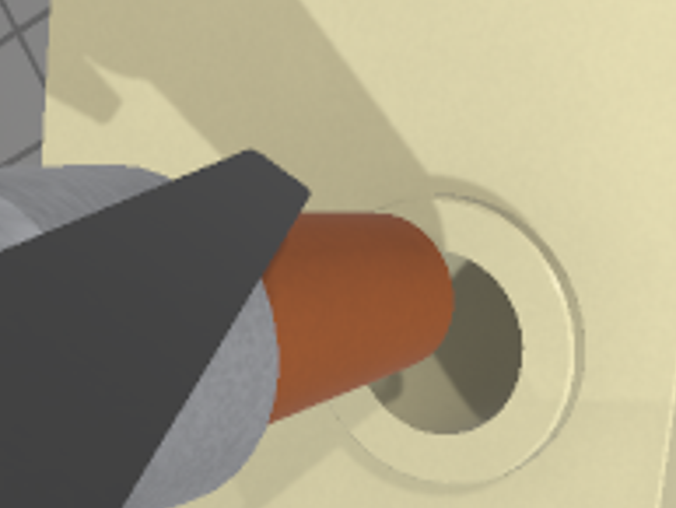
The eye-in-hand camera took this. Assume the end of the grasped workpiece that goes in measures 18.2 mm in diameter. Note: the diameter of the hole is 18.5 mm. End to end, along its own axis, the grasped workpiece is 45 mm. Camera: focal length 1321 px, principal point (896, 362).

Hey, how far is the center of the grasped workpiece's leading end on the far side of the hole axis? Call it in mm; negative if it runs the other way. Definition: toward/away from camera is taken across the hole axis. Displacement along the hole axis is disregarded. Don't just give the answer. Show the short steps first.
Tip at (384, 292), hole at (437, 343)
Gap along the axis ≈ 4.9 mm
Pushed straight in, it lands at (413, 287)
Its miss has a component of 10.7 px to the far side
Scale that way ≈ 8.96 px/mm
Offset = 10.7 / 8.96 = 1.2 mm
Answer: 1.2
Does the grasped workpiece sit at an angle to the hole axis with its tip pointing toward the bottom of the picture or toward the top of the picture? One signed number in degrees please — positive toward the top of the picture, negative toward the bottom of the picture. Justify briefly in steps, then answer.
Tip at (384, 292)
10 mm back along its center line: (313, 305)
If it were straight, that would be at (316, 302)
The difference has a component of 2.0 px toward the bottom of the picture
At about 11.46 px/mm, that's 2.0 / 11.46 = 0.2 mm
Its tail end leans asin(0.2 / 10) = 1° that way, so its tip points toward the top of the picture
Answer: 1
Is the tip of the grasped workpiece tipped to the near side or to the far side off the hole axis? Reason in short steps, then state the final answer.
Tip at (384, 292)
10 mm back along its center line: (313, 305)
If it were straight, that would be at (316, 302)
The difference has a component of 4.2 px to the far side
At about 9.86 px/mm, that's 4.2 / 9.86 = 0.4 mm
Its tail end leans asin(0.4 / 10) = 2° that way, so its tip points to the near side
Answer: near side
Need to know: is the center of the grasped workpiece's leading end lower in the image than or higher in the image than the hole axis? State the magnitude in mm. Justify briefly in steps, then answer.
Tip at (384, 292), hole at (437, 343)
Gap along the axis ≈ 4.9 mm
Pushed straight in, it lands at (413, 287)
Its miss has a component of 59.4 px toward the top of the picture
Scale that way ≈ 10.16 px/mm
Offset = 59.4 / 10.16 = 5.8 mm
Answer: 5.8 mm higher
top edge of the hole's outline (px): (416, 251)
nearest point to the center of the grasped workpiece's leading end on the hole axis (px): (408, 349)
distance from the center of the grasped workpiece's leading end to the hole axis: 6.0 mm
